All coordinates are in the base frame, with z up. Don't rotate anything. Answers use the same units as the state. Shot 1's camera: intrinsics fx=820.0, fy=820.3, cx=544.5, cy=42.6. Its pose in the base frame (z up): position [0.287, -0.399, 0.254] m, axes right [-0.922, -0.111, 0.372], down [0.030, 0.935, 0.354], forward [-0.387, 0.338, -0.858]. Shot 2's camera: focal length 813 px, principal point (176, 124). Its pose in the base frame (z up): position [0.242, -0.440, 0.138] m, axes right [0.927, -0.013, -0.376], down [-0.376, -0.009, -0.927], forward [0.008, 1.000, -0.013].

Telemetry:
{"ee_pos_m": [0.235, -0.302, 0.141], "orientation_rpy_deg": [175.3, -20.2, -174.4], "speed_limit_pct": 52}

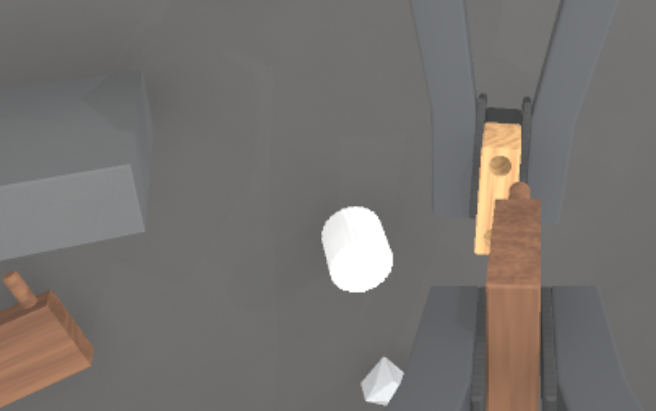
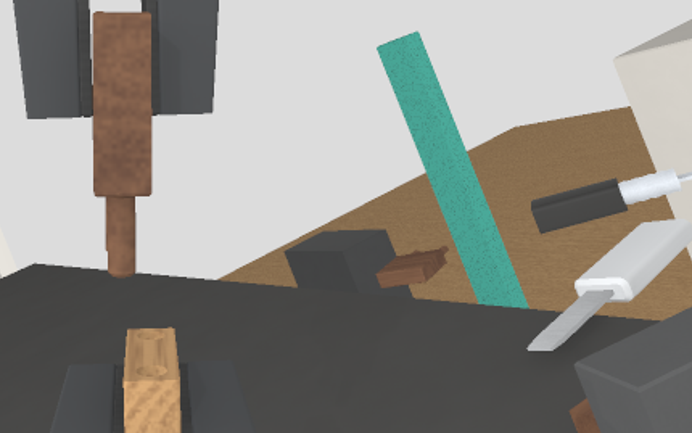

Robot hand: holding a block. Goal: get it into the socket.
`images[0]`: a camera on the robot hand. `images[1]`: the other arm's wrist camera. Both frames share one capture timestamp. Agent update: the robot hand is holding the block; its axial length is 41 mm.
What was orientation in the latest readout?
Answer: [175.3, -20.2, -174.4]
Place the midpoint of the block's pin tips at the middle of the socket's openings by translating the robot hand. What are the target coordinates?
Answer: [0.234, -0.298, 0.124]
